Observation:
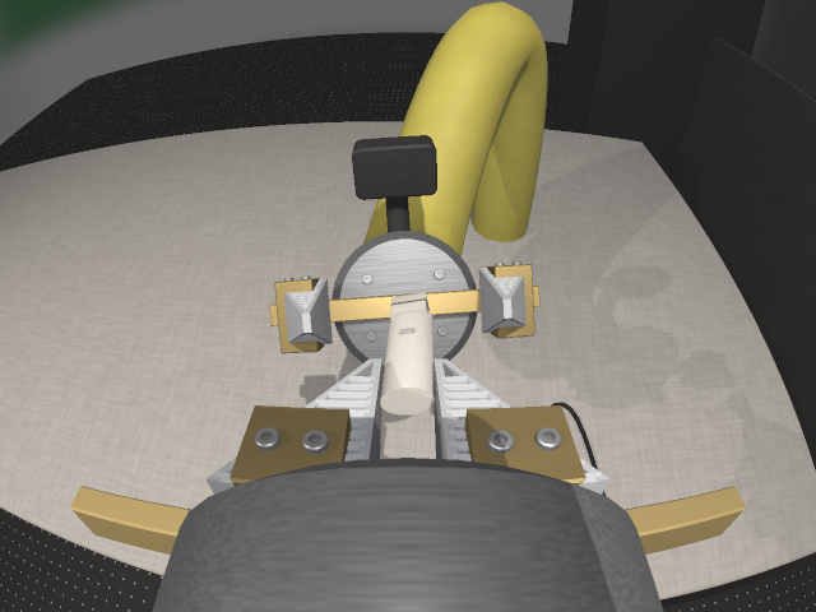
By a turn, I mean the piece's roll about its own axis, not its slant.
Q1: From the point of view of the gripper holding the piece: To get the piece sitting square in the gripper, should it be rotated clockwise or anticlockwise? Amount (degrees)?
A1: clockwise, 11.2°
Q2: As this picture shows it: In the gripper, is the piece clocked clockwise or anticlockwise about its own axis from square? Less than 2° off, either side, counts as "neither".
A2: anticlockwise
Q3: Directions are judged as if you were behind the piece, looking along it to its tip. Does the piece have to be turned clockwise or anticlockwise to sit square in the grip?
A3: clockwise
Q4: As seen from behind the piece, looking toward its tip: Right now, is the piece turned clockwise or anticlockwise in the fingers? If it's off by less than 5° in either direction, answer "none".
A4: anticlockwise
